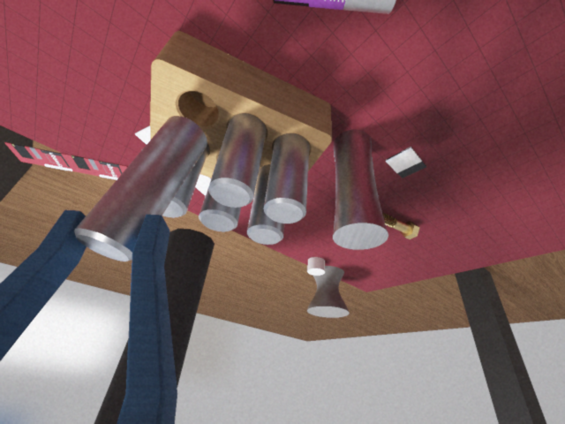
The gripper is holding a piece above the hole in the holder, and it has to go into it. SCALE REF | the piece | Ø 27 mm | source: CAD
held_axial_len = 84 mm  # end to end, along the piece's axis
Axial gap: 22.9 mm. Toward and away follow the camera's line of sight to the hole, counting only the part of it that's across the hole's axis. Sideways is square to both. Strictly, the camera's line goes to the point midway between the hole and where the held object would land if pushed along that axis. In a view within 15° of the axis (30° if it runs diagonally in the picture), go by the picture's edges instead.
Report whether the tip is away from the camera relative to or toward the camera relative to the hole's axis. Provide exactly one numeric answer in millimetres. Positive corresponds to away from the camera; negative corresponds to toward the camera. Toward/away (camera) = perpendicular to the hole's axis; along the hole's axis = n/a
0
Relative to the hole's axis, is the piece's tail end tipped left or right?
Left
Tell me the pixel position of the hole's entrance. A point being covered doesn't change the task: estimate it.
(198, 110)
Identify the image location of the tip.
(188, 132)
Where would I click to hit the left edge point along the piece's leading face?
(171, 121)
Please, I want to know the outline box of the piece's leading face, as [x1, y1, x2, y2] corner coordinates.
[170, 116, 205, 147]
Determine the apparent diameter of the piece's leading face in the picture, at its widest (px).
40 px
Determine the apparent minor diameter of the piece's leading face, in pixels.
23 px
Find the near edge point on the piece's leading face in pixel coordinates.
(193, 121)
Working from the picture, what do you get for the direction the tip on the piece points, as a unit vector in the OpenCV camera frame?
[0.26, -0.79, 0.56]
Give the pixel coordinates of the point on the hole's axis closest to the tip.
(188, 132)
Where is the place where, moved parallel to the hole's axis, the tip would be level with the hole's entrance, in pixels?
(198, 110)
